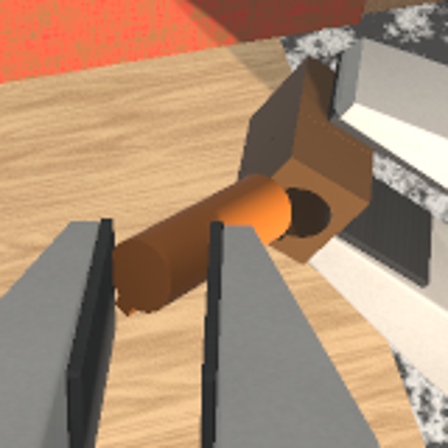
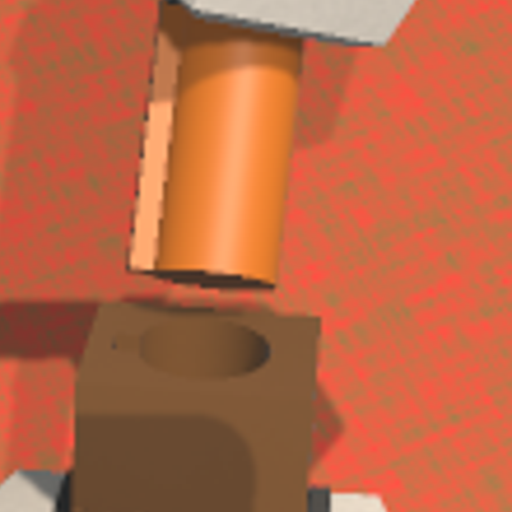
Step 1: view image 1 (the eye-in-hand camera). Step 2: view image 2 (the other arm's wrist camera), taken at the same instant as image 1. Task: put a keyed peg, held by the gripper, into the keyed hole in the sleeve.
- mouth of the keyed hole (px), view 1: (297, 213)
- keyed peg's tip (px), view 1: (262, 206)
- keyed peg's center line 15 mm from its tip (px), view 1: (200, 241)
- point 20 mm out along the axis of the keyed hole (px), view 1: (281, 319)
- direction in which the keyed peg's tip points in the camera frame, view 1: [0.58, -0.22, 0.78]
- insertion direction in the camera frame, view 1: [0.17, -0.61, 0.77]
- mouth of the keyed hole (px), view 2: (203, 348)
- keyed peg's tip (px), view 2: (212, 280)
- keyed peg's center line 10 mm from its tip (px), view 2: (228, 147)
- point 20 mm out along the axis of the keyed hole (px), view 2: (215, 81)
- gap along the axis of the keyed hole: 2.7 mm
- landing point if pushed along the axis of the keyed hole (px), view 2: (211, 314)
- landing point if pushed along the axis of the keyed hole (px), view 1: (264, 193)
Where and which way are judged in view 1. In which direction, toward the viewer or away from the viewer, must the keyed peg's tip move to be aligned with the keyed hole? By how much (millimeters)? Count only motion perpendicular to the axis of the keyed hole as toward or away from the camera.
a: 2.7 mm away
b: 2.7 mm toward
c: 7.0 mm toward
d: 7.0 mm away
a
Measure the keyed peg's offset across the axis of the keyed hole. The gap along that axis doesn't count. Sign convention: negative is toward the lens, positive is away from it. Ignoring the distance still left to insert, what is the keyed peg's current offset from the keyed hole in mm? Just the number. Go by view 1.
-2.7
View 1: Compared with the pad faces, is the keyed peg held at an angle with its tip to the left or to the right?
right
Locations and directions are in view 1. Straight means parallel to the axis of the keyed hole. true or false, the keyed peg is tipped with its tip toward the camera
false
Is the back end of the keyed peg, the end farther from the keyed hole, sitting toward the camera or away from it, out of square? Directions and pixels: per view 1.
Toward the camera
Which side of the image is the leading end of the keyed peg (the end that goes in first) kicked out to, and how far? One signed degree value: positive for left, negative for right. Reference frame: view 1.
-27.6°
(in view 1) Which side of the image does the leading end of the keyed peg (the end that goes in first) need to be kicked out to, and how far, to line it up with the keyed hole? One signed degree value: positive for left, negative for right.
27.6°
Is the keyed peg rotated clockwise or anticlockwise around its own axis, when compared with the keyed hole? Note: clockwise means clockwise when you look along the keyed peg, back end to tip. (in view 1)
anticlockwise
